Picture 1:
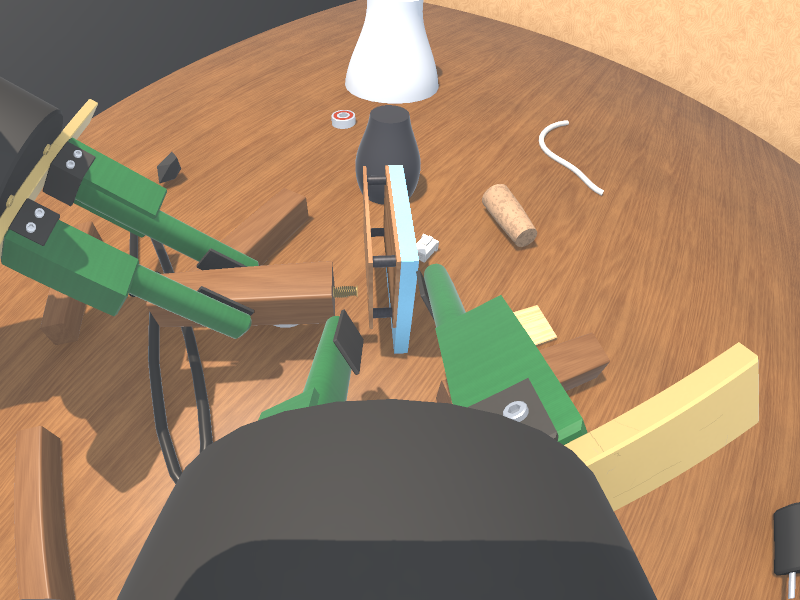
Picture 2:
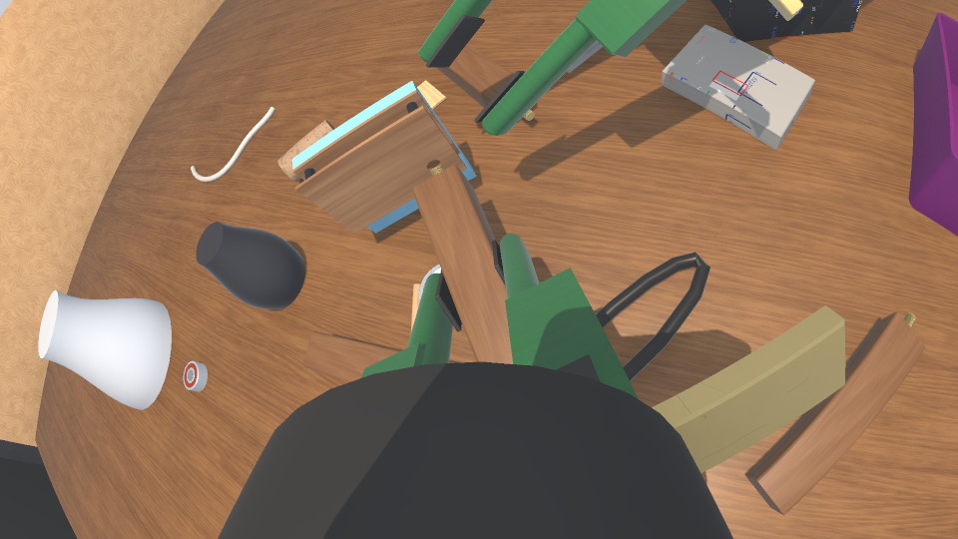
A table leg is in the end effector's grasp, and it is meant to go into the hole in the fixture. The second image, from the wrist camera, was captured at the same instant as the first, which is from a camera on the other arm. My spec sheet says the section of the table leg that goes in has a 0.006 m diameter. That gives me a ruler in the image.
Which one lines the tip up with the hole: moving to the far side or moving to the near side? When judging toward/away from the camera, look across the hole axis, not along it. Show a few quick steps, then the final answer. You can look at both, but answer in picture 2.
Picture 2: tip at (436, 171), hole at (434, 165)
Picture 1: tip at (357, 291), hole at (367, 291)
Let g be the gap along the axis, d the offset away from picture 2's camera, and s the offset to the right in picture 2
s ≈ 0.1 mm
In picture 2 it looks 2.9 mm out along the axis: 0.75 g + 0.67 d = 2.9
In picture 1 it looks 5.0 mm out along the axis: 1.0 g + 0.02 d - 0.01 s = 5.0
Solving: g = 5.0 mm, d = -1.3 mm
So: far side
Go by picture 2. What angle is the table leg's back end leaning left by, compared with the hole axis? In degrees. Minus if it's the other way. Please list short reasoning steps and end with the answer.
Tip at (436, 171)
50 mm back along its center line: (471, 259)
If it were straight, that would be at (471, 259)
The difference has a component of 0.2 px left
At about 2.49 px/mm, that's 0.2 / 2.49 = 0.1 mm
Its back end leans asin(0.1 / 50) = 0° that way
So: 0
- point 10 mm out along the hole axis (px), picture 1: (347, 292)
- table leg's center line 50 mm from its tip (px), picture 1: (255, 295)
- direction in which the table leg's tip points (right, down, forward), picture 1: [1.00, -0.04, 0.07]
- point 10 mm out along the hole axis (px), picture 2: (440, 180)
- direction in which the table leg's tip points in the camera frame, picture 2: [-0.34, -0.83, 0.45]
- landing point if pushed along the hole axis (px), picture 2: (433, 163)
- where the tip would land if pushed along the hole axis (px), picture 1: (367, 290)
